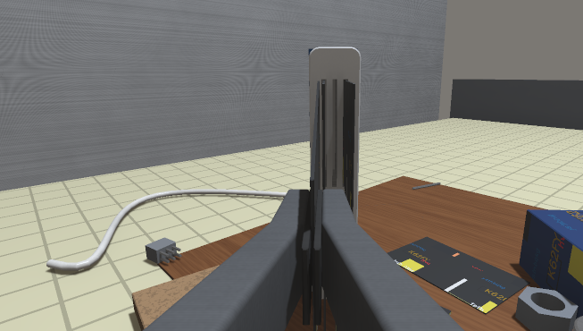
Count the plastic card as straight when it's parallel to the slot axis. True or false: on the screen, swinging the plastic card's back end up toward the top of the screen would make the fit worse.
False

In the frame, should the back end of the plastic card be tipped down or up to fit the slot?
up

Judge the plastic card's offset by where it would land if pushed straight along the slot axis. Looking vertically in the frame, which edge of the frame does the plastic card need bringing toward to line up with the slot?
The bottom edge

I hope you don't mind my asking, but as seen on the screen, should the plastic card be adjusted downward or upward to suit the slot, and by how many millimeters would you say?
Downward, 1.0 mm

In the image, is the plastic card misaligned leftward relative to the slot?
Yes

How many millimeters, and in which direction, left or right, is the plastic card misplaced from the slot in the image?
7.8 mm, left

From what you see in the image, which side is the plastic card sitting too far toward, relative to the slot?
The left
